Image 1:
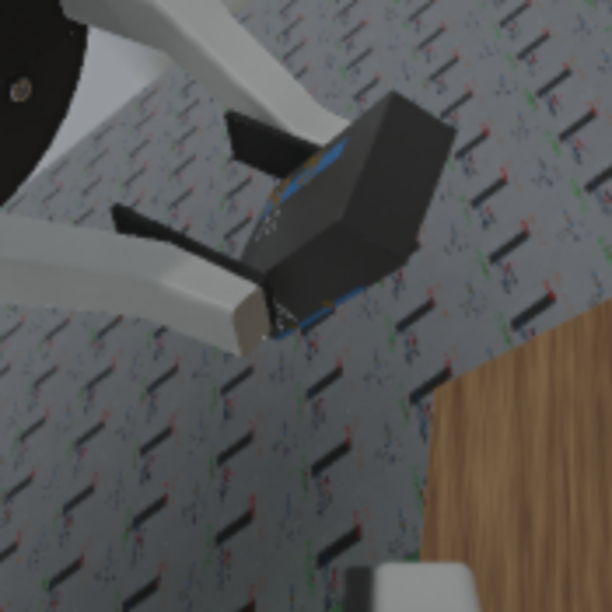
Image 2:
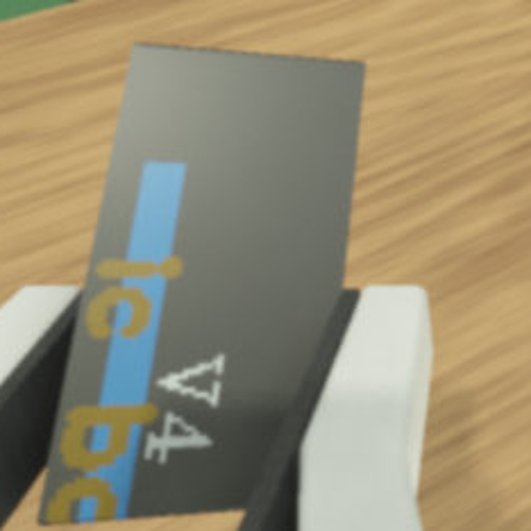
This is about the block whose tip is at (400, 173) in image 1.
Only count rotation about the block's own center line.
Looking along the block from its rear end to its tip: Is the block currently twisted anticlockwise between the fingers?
No
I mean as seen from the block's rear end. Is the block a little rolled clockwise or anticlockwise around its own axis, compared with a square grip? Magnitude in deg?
19.8° clockwise
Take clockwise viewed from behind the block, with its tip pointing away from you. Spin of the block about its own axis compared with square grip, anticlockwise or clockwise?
Clockwise
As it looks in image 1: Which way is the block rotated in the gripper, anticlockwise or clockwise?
Anticlockwise
